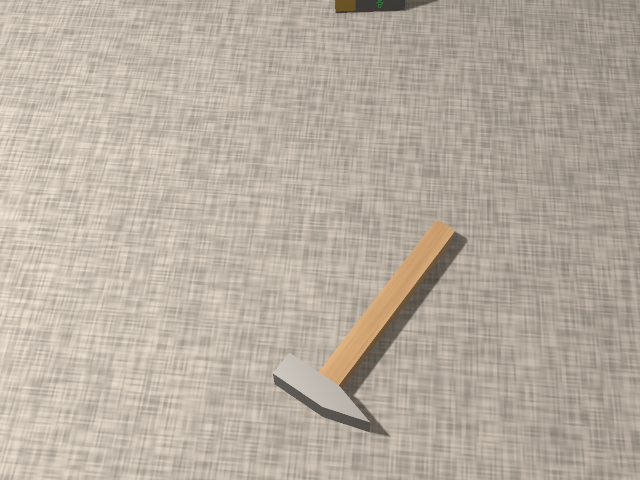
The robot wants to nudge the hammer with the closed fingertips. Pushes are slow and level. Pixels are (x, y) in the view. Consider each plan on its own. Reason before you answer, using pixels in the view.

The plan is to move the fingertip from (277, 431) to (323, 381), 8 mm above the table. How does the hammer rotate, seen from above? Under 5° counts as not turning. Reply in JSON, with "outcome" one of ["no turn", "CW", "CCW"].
Center of mass: (325, 380)
Looking along the push, its line passes 1 mm left of the center of mass.
That leaves almost no lever to turn it.
Answer: {"outcome": "no turn"}

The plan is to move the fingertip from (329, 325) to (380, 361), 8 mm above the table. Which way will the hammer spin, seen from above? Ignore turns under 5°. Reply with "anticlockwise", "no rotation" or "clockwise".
Center of mass: (325, 380)
Looking along the push, its line passes 43 mm left of the center of mass.
Pushing on the left turns it clockwise.
Answer: clockwise

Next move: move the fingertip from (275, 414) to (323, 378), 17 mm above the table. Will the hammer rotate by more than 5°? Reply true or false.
Center of mass: (325, 380)
The line of the push goes through the center of mass.
That leaves almost no lever to turn it.
Answer: false
